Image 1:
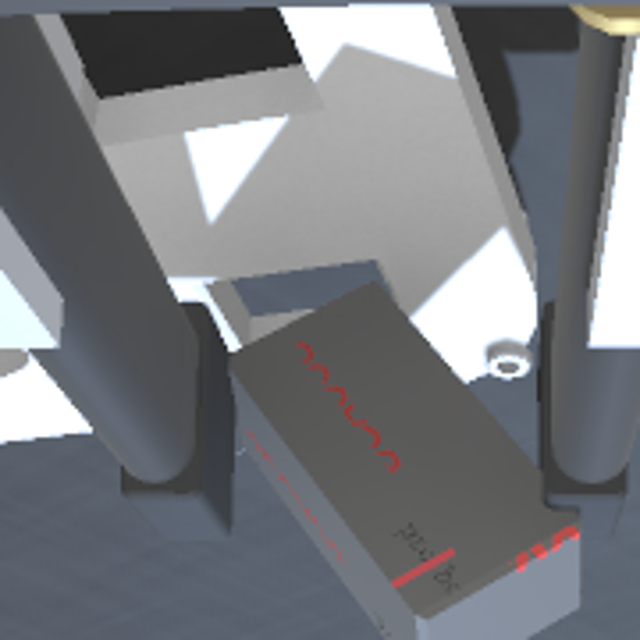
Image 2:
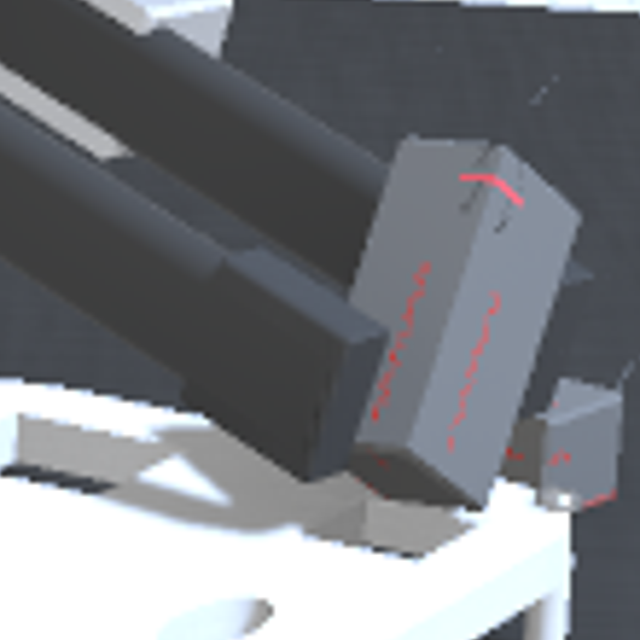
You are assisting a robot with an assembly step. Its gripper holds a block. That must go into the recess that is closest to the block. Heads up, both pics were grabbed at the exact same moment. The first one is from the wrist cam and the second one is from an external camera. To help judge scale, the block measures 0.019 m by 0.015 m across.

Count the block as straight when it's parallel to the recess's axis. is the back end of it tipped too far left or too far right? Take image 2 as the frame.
right
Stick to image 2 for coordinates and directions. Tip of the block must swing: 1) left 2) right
2
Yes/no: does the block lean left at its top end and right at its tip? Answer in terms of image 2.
no
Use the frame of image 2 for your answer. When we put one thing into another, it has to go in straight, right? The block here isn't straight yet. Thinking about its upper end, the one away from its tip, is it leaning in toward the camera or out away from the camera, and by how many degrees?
Out away from the camera, 32 degrees.
